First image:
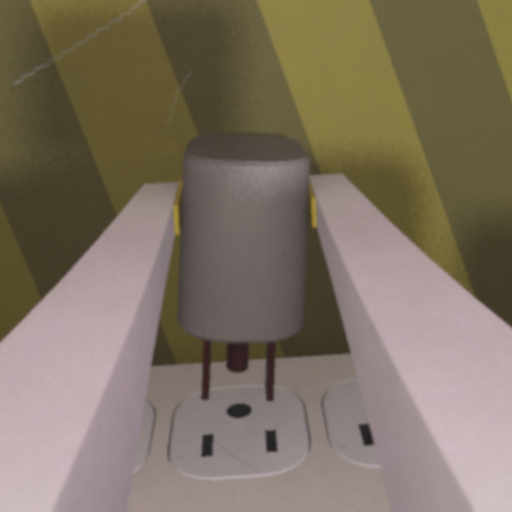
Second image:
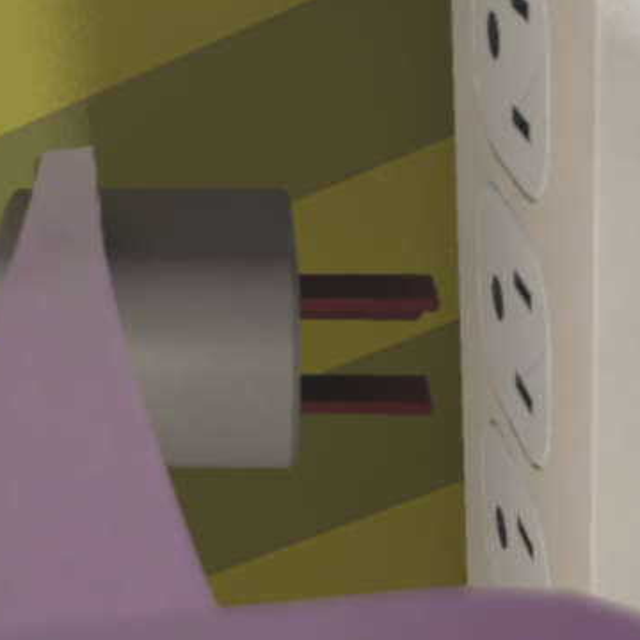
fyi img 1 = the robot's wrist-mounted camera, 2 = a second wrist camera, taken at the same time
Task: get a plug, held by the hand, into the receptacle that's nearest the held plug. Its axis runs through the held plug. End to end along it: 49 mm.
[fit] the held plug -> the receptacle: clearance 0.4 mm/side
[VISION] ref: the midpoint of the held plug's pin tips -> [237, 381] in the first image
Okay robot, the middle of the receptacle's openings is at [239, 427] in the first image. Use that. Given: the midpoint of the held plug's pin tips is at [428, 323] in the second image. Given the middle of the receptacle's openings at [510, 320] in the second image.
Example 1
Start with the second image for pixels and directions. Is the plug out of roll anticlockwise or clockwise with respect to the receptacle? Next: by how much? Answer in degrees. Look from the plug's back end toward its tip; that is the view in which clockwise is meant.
0°
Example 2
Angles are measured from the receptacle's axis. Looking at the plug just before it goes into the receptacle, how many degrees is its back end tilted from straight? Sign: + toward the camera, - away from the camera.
-2°
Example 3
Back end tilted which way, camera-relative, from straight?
Away from the camera.
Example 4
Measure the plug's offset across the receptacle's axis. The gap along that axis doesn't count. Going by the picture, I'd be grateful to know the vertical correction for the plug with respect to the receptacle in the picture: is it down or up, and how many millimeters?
Down, 1 mm
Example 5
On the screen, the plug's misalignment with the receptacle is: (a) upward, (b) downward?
(a) upward
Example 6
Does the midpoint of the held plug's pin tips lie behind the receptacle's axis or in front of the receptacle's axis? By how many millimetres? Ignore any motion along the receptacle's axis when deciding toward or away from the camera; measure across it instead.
behind, 1 mm
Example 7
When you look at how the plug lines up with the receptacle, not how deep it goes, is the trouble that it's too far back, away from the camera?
Yes
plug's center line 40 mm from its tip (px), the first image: [244, 188]
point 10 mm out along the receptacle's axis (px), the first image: [237, 381]
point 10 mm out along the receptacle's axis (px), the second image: [421, 329]
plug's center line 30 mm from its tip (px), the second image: [164, 321]
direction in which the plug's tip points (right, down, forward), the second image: [1.00, 0.00, -0.09]
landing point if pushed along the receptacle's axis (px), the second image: [507, 315]
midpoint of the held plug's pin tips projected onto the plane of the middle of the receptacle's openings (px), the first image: [239, 423]
